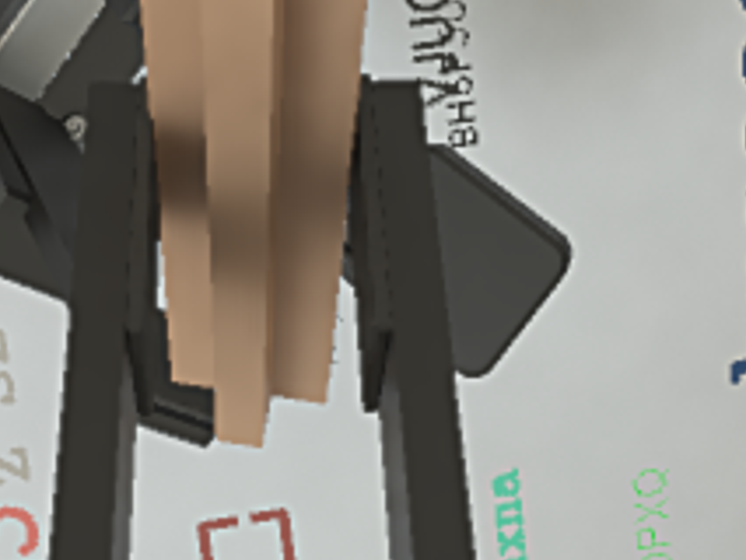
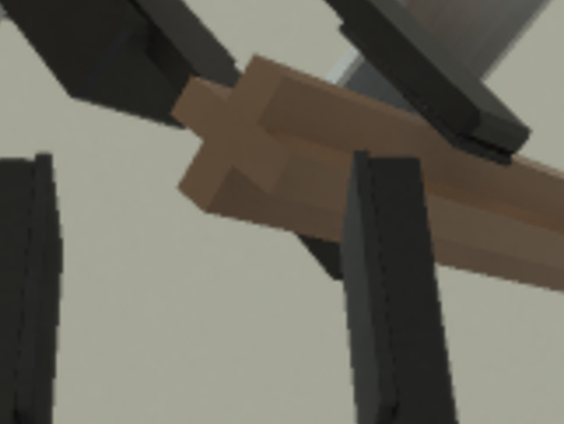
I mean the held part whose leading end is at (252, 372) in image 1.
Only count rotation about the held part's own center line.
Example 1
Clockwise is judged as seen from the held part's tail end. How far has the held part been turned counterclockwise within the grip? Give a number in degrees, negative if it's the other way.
-10
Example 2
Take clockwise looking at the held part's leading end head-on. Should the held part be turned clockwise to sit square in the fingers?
yes
